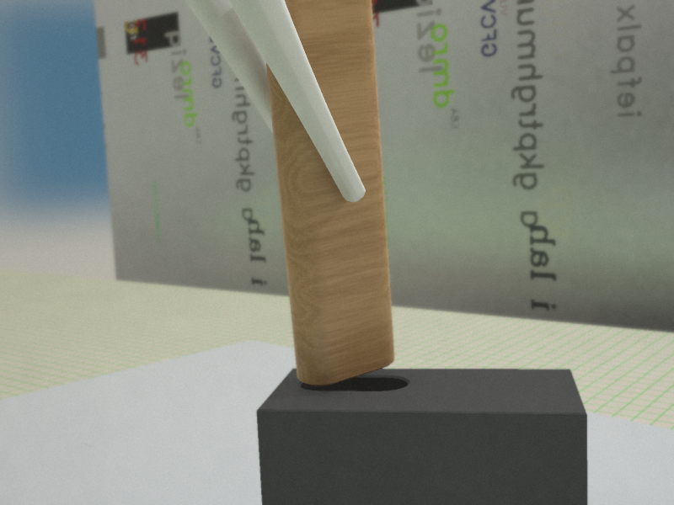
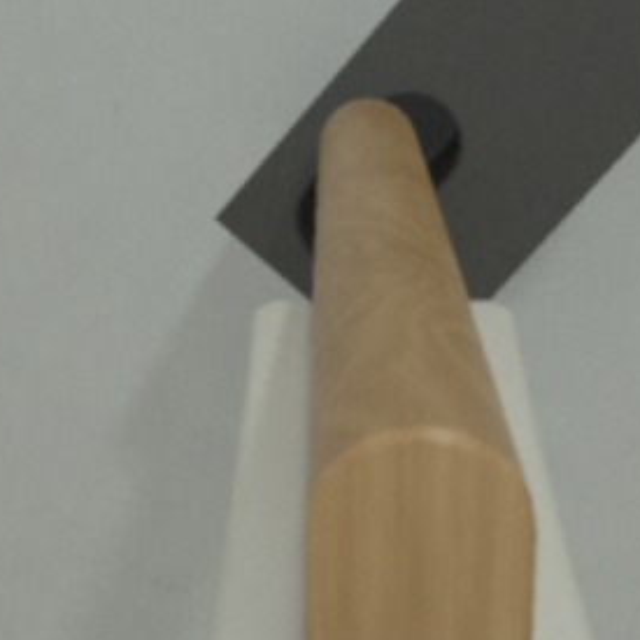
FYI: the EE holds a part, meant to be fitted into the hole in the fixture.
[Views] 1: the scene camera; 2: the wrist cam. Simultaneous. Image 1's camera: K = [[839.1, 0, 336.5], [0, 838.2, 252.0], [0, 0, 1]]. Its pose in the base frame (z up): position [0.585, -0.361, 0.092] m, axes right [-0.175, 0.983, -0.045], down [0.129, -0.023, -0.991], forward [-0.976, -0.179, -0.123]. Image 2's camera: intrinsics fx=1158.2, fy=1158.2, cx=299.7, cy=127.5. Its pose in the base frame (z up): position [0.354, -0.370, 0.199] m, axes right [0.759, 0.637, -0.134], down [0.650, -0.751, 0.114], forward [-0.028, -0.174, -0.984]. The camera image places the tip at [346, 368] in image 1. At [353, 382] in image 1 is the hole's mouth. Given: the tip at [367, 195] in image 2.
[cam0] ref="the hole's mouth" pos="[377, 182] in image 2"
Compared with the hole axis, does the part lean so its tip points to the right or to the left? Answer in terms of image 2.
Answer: left
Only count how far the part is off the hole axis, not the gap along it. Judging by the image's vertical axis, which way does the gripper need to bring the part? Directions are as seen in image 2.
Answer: Up
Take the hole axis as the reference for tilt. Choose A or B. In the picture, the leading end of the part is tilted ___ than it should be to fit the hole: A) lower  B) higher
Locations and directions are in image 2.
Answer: B
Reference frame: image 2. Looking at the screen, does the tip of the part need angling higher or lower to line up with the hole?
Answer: Lower
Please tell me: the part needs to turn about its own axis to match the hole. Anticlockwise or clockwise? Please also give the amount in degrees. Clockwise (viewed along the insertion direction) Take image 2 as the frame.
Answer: clockwise, 40°
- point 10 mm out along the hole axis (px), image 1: [352, 347]
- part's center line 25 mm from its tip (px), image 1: [339, 282]
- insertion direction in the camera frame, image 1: [0.05, 0.99, 0.12]
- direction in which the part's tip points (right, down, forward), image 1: [0.08, 0.96, 0.26]
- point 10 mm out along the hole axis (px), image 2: [372, 193]
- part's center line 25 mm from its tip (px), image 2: [373, 249]
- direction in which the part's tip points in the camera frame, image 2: [0.03, -0.21, 0.98]
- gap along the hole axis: 4.0 mm
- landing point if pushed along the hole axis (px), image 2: [369, 190]
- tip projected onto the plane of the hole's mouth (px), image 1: [347, 382]
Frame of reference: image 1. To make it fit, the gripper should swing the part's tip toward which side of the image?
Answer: Left
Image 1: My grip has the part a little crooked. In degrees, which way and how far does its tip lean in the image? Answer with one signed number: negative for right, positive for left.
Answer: -2°
